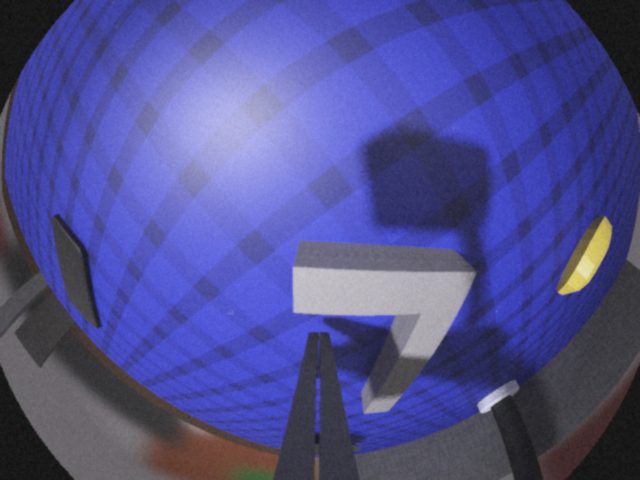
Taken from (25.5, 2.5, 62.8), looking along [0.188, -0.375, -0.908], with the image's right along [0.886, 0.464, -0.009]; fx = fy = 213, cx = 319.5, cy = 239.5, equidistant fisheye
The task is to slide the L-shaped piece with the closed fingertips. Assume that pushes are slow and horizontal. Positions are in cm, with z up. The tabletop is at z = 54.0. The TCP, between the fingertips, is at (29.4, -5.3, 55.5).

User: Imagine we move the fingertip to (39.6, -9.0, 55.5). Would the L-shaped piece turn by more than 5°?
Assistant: Yes
